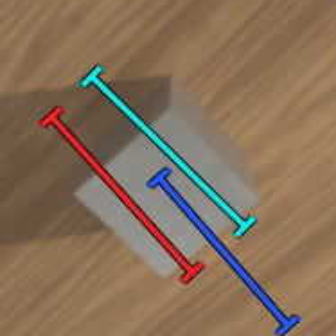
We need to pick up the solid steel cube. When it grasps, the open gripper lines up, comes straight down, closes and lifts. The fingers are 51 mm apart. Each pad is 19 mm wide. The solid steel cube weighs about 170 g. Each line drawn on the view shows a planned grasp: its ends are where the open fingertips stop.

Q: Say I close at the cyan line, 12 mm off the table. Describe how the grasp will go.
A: It's held firmly, and lifts cleanly.
